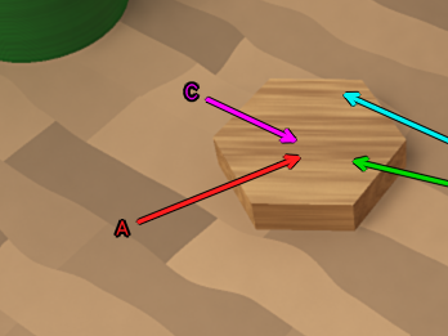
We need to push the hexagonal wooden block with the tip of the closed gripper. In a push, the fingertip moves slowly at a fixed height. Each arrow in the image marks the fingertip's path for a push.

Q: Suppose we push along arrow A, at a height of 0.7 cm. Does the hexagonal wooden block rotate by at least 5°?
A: No

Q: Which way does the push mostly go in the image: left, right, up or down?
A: right

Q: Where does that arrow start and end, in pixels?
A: From (139, 221) to (297, 158)
